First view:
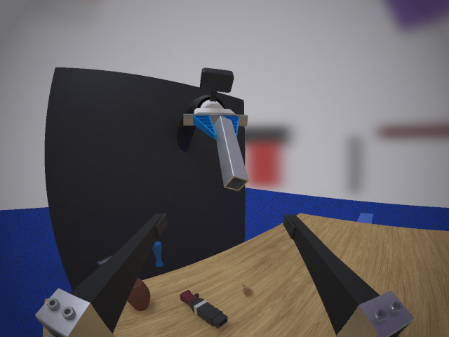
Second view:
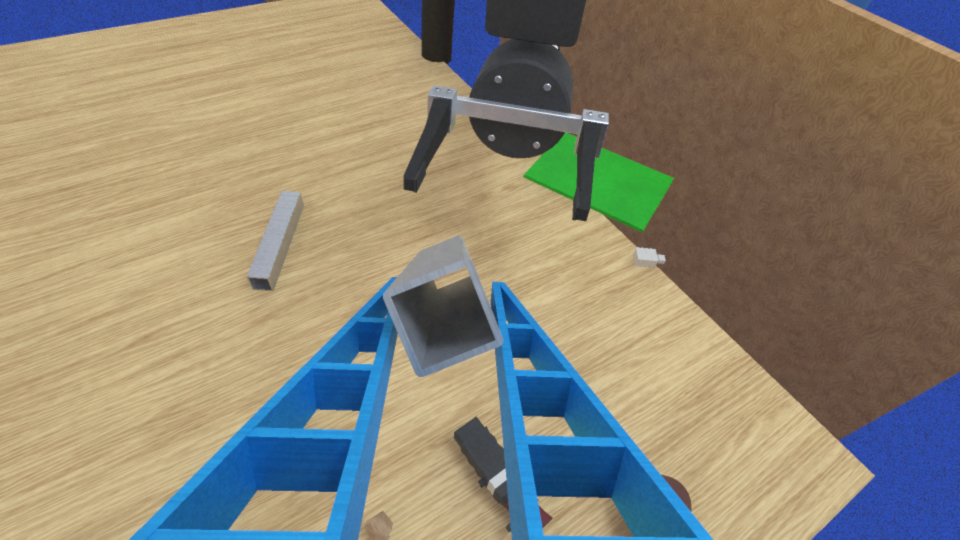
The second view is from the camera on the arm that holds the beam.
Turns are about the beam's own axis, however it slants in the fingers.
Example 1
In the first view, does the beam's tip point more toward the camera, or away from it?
toward
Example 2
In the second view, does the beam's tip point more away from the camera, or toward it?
away
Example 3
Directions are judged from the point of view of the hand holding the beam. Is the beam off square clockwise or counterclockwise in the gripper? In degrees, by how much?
25 deg counterclockwise
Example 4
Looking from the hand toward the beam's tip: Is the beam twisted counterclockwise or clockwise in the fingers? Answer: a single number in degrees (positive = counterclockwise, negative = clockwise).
25
